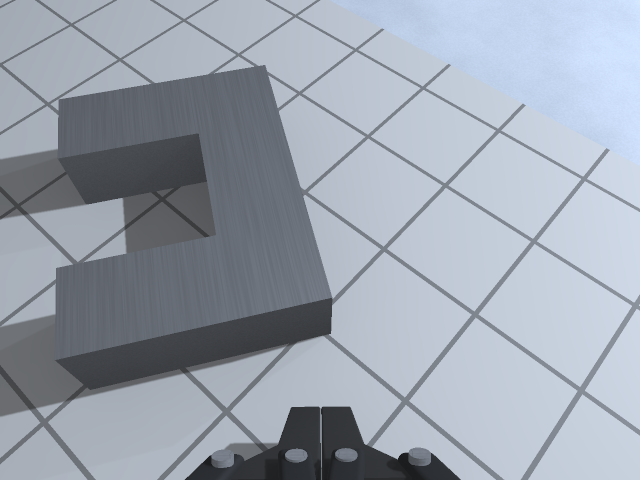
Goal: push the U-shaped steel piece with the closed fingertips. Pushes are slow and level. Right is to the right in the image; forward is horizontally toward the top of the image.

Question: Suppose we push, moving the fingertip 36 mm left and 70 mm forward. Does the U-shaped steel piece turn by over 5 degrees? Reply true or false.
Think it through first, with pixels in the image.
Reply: The push goes from (321, 441) to (212, 220).
In the image, it goes mostly up.
The center of mass is at (202, 206). Projected to the push's height, it's at (204, 213).
The push's line passes through the center of mass.
Pushing up, through the center of mass, slides it with almost no turn.
Answer: false
